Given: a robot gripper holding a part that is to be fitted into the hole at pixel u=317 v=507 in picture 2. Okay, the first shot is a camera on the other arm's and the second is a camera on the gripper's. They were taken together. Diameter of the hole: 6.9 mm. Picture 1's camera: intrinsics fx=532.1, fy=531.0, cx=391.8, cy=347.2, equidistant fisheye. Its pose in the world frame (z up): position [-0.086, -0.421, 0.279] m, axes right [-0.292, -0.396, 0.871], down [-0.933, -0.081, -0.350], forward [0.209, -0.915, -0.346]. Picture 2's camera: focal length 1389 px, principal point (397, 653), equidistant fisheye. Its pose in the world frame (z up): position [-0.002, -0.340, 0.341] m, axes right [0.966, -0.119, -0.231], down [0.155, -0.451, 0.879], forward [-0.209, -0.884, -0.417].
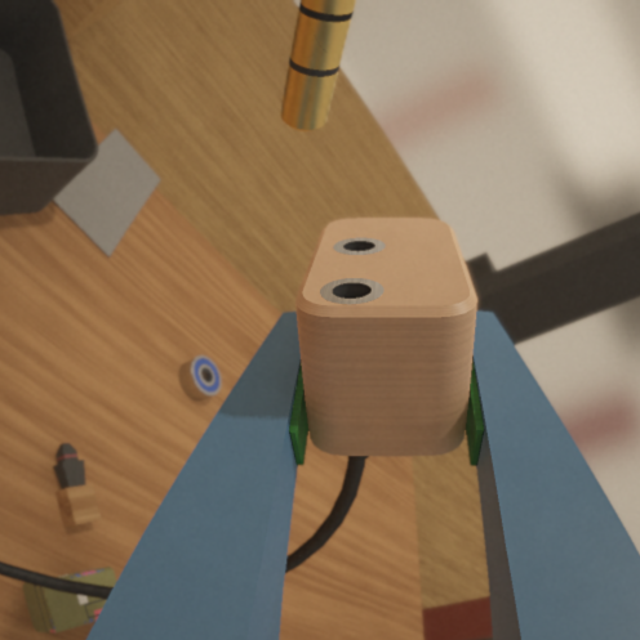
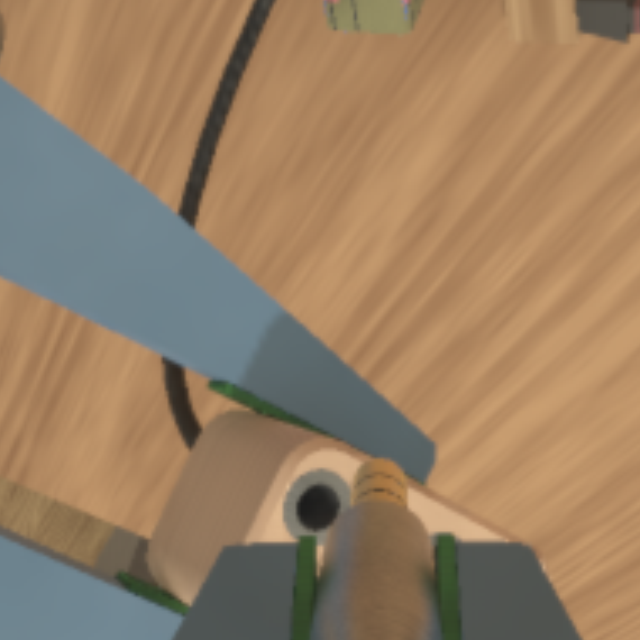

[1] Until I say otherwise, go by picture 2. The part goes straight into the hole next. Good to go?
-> Not yet. Swing the part's rear end 13° toward the top of the picture and 27° away from the viewer, pivoting on its tip. Shift the part 5.9 mm toward the bottom of the picture and 10.7 mm away from the viewer. Then guide it straight in.
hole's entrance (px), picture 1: (351, 290)
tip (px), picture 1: (302, 122)
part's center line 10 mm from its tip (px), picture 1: (315, 58)
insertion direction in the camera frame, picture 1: [0.00, 0.86, 0.51]
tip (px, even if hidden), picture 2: (379, 483)
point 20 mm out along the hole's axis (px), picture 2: (388, 538)
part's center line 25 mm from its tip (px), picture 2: (378, 539)
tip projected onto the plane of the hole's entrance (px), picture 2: (270, 442)
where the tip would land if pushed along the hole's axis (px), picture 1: (314, 320)
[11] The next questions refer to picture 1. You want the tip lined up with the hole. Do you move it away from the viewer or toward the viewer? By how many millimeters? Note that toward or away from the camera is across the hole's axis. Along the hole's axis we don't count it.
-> 10.4 mm away
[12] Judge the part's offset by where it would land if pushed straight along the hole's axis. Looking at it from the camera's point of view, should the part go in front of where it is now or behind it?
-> behind
